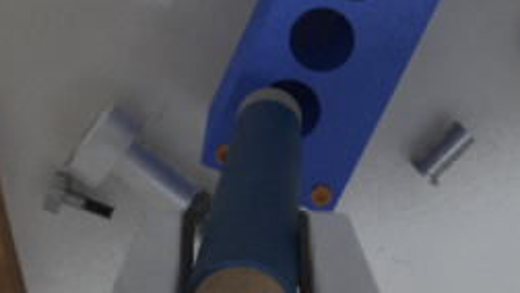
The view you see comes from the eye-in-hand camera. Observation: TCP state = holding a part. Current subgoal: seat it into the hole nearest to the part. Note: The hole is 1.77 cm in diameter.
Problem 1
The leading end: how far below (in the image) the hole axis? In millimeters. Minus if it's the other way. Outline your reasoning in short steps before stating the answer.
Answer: Leading end at (269, 118), hole at (288, 110)
Gap along the axis ≈ 7.4 mm
Pushed straight in, it lands at (268, 111)
Its miss has a component of 0.4 px down in the image
Scale that way ≈ 3.57 px/mm
Offset = 0.4 / 3.57 = 0.1 mm
=> 0.1
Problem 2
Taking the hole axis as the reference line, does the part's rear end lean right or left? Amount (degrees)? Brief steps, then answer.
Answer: Leading end at (269, 118)
50 mm back along its center line: (260, 180)
If it were straight, that would be at (275, 180)
The difference has a component of 15.4 px left
At about 4.78 px/mm, that's 15.4 / 4.78 = 3.2 mm
Its rear end leans asin(3.2 / 50) = 4° that way, so its leading end points right
=> Left, 4°
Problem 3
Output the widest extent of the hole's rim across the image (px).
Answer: 65 px
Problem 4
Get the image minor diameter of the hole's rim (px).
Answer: 62 px
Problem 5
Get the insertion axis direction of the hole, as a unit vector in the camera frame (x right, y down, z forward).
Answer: [0.00, -0.39, 0.92]
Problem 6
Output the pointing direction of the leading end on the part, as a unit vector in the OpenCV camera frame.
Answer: [0.06, -0.39, 0.92]
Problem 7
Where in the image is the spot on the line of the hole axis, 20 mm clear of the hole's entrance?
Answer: (291, 130)
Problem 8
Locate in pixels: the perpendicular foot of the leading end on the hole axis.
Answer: (289, 117)
